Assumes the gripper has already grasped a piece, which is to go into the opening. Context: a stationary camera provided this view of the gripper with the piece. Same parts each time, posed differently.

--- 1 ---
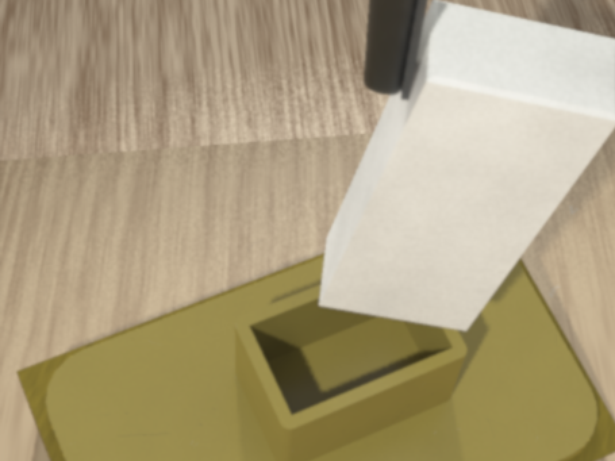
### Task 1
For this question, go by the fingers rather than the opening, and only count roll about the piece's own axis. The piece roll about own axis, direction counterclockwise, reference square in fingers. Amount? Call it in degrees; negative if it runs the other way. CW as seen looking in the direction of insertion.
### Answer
0.0

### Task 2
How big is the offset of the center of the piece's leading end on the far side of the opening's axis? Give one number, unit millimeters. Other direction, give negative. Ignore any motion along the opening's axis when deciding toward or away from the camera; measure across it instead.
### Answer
+6.9
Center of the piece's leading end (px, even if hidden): (395, 285)
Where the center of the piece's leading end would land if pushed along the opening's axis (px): (389, 313)

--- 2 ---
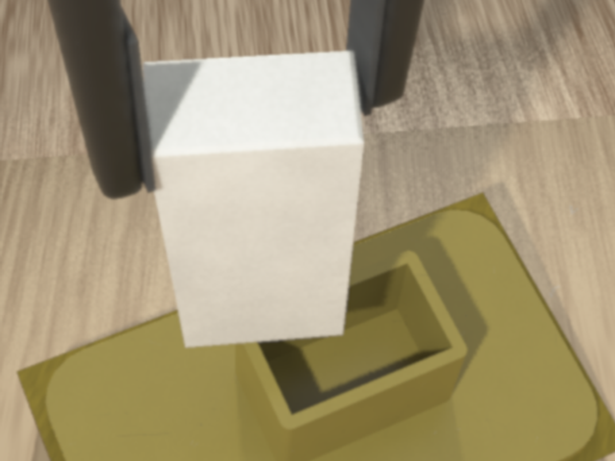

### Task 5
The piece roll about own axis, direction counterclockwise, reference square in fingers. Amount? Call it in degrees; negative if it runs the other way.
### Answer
-19.3

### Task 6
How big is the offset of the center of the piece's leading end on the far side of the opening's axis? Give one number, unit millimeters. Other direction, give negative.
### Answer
-2.2

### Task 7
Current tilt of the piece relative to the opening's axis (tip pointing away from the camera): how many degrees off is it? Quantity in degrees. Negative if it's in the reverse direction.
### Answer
+5.2
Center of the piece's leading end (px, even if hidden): (261, 305)
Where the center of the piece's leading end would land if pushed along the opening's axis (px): (260, 337)

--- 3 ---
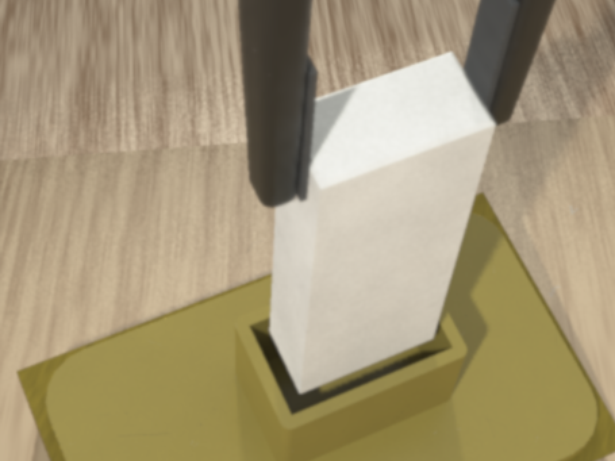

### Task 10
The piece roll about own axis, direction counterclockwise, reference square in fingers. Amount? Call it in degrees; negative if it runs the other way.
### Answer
0.0

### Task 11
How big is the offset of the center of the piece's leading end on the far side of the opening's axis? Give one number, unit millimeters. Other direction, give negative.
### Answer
0.0

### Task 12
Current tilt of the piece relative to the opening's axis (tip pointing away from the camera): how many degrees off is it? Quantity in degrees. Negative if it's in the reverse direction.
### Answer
0.0
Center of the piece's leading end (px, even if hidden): (351, 336)
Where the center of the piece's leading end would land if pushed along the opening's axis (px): (351, 336)

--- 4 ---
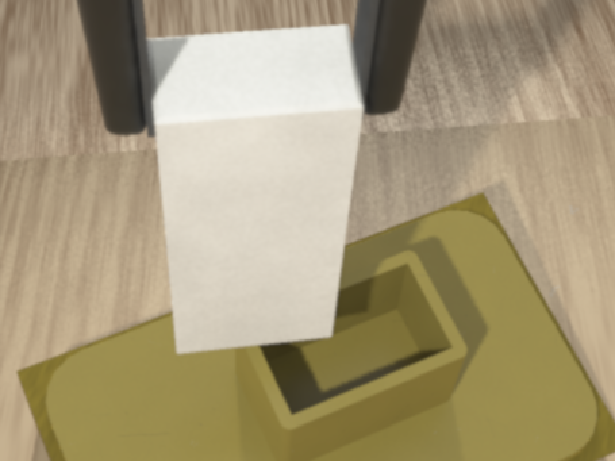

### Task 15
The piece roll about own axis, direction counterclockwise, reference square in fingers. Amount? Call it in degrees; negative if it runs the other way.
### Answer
0.0

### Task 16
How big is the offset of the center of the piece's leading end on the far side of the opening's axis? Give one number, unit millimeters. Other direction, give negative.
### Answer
-1.5

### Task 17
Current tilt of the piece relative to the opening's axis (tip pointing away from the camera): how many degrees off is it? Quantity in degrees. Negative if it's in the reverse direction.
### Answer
0.0
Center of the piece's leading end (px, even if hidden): (250, 312)
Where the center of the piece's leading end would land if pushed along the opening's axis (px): (250, 334)

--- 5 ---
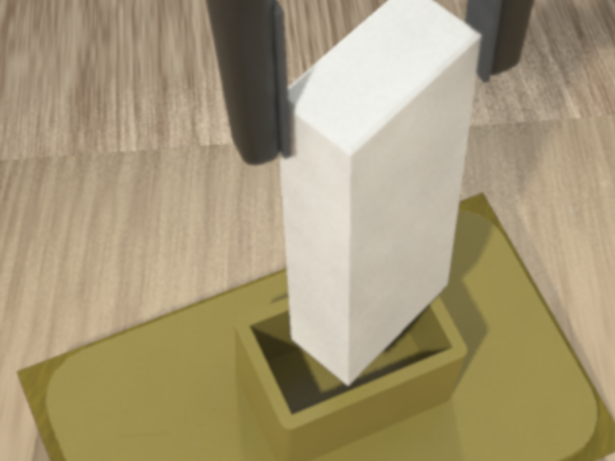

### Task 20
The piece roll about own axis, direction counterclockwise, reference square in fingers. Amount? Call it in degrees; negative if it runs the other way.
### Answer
+22.6

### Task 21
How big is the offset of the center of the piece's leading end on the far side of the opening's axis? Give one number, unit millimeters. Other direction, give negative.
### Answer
+1.8

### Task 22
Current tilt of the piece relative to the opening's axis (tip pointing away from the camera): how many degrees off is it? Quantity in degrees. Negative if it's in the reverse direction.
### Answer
-1.0
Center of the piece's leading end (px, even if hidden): (370, 312)
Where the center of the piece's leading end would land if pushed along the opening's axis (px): (367, 331)

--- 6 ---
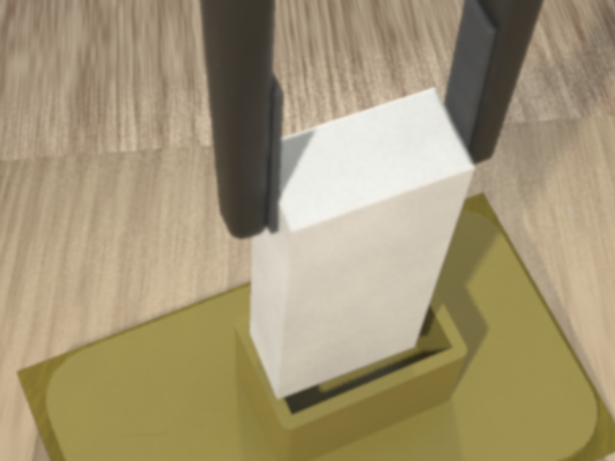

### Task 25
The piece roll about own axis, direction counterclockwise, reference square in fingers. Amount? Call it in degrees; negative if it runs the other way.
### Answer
+0.2

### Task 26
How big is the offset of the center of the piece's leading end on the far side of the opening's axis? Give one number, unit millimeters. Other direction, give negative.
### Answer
-2.1

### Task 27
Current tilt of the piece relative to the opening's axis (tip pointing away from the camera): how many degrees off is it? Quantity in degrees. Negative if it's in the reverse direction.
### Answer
+4.1
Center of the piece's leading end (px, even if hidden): (332, 341)
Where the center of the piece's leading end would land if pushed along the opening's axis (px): (332, 343)

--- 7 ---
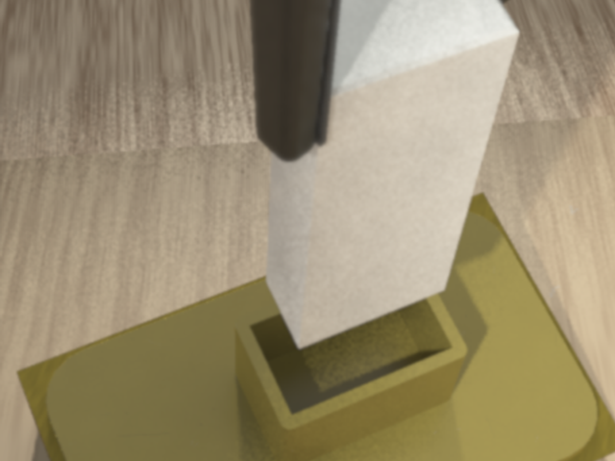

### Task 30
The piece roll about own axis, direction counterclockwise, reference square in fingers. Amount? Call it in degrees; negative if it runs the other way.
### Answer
-18.3

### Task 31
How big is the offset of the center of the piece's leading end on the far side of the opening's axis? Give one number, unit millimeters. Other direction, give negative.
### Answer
-2.2

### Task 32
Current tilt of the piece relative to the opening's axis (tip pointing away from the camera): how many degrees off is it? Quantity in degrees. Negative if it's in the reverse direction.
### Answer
0.0
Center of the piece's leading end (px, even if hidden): (355, 287)
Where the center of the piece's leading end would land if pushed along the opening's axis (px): (345, 345)

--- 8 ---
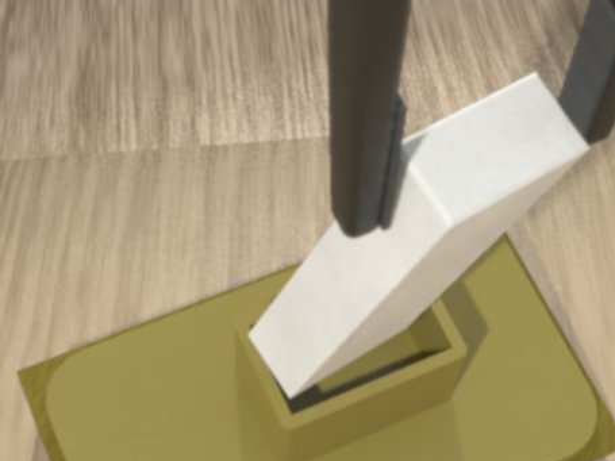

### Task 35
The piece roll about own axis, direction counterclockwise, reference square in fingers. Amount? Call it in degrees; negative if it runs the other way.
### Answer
+9.9

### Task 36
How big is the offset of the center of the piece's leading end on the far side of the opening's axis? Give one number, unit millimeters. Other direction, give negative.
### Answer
-2.7

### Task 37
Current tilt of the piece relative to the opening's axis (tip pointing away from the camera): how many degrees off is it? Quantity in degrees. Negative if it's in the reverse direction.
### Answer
+1.1
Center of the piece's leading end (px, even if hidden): (327, 332)
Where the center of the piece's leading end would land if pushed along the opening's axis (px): (326, 345)
